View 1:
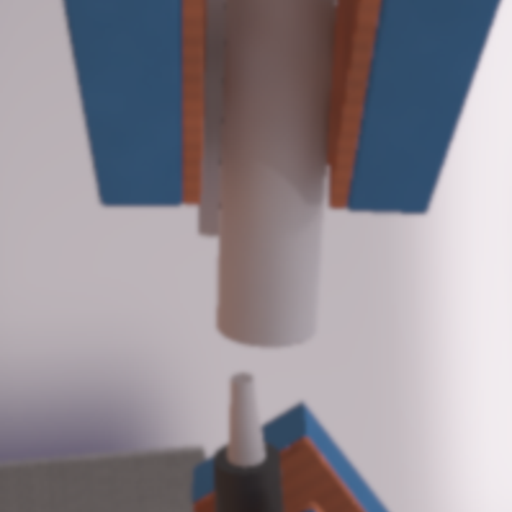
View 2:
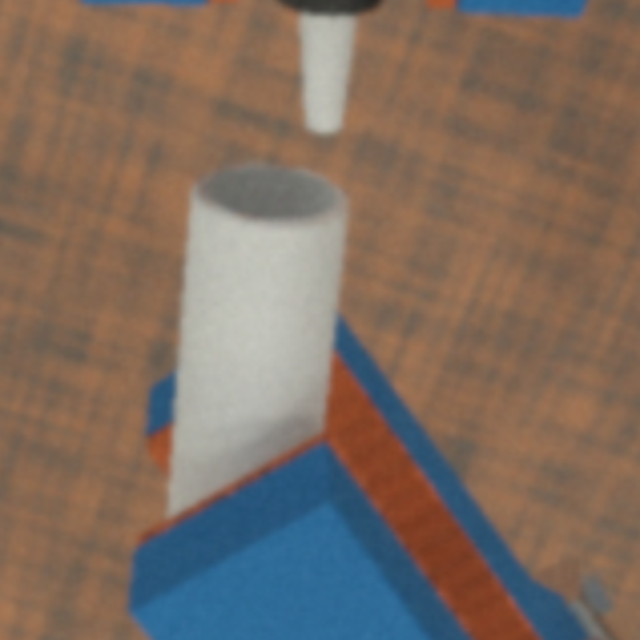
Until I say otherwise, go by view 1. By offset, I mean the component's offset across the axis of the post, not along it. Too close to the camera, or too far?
Too far.
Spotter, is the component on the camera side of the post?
No
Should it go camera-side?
Yes.
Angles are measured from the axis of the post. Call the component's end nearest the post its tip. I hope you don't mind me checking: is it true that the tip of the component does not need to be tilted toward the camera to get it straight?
Yes
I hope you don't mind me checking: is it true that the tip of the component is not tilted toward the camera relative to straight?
No
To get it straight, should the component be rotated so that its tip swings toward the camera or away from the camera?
Away from the camera
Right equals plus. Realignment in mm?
-3 mm
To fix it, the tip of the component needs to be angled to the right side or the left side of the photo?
It needs to be angled to the right side.
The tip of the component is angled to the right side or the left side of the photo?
It is angled to the left side.
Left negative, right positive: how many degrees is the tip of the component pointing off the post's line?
-5°
